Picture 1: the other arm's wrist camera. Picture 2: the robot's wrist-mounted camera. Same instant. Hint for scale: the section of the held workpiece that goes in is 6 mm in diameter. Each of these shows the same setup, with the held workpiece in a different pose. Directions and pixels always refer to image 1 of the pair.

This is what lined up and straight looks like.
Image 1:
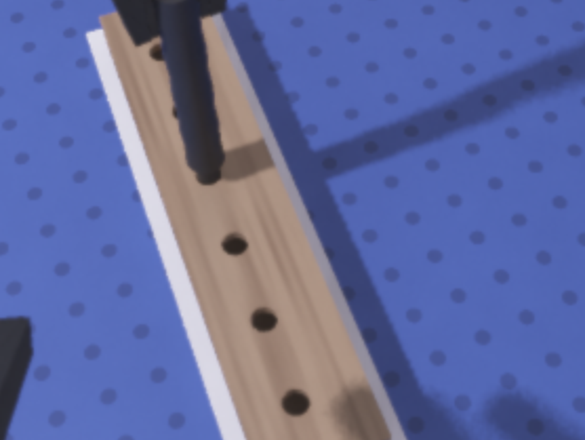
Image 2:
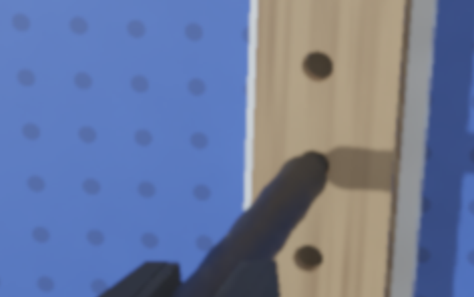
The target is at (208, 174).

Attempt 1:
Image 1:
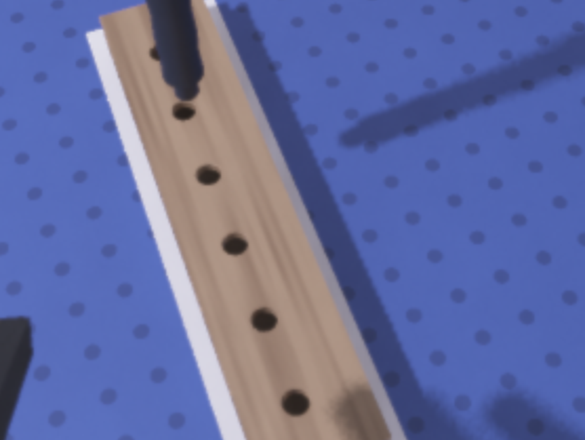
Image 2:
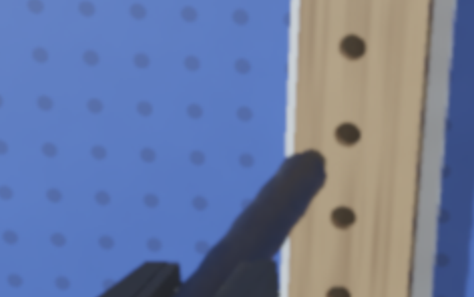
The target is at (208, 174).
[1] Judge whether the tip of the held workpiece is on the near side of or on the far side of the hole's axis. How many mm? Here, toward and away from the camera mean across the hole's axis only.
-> 4.4 mm to the far side
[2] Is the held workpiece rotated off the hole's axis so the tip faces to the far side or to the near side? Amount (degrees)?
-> 0°

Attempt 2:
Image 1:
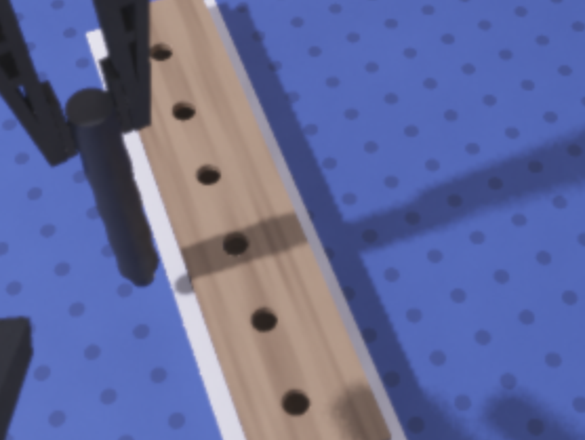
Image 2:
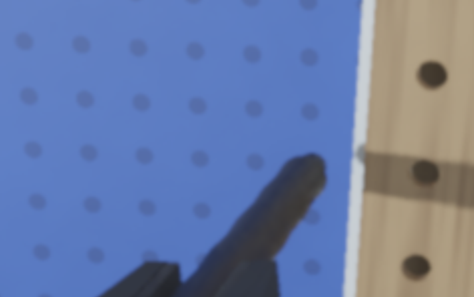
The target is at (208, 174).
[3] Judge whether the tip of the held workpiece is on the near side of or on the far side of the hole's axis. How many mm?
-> 24.3 mm to the near side
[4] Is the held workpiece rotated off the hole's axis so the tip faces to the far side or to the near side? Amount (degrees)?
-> 1° to the far side

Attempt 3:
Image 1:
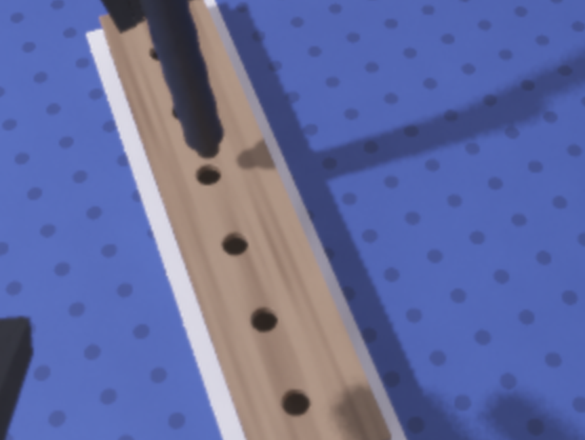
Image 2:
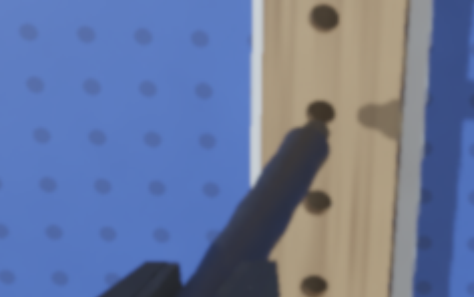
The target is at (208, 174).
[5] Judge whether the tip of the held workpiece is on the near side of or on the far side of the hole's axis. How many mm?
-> 0.4 mm to the far side
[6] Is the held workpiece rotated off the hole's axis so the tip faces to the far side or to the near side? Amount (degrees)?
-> 5° to the far side

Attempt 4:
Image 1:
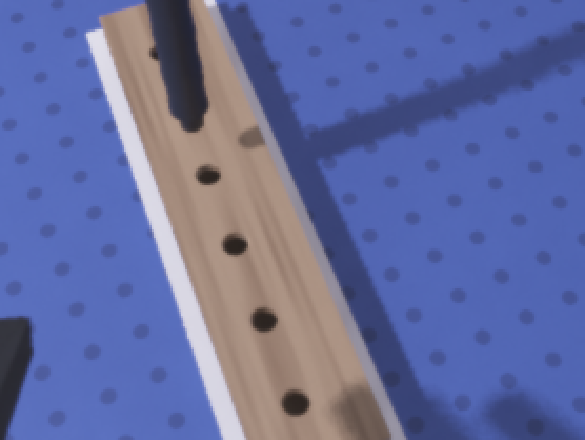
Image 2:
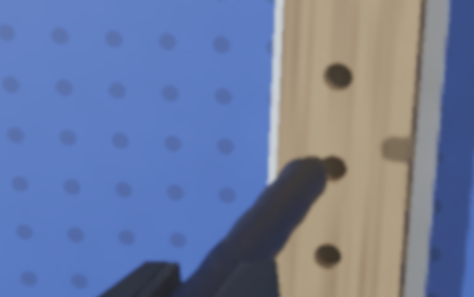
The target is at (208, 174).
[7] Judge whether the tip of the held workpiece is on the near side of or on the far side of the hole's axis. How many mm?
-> 5.6 mm to the far side
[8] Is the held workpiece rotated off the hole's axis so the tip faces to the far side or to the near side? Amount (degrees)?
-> 0°
